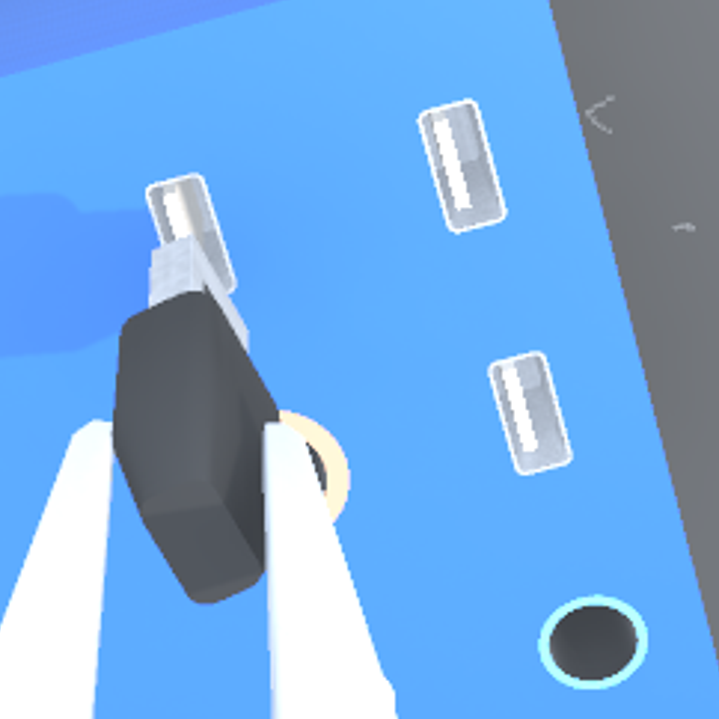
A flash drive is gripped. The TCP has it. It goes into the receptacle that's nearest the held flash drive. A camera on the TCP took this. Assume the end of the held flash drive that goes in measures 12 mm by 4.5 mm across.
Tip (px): (199, 290)
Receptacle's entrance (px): (191, 239)
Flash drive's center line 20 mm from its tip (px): (200, 436)
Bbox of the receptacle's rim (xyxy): [147, 175, 234, 301]
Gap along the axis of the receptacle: 4 mm
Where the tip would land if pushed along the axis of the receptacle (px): (200, 264)

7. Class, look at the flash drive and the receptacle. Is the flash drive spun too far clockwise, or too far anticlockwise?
anticlockwise

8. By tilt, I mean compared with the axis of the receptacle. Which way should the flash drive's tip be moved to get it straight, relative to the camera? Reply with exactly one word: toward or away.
away

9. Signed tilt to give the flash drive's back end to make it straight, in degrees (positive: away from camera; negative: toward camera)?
-2°

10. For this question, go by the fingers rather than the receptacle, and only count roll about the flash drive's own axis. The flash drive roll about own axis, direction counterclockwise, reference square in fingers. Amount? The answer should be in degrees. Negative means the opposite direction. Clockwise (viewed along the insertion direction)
28

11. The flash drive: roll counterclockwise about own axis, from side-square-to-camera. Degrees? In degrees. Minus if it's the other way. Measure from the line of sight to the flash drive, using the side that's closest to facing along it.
27

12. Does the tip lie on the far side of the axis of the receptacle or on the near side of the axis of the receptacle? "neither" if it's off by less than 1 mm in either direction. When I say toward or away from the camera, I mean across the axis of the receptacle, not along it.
Far side

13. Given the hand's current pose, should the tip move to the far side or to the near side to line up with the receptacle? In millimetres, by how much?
Near side, 3 mm
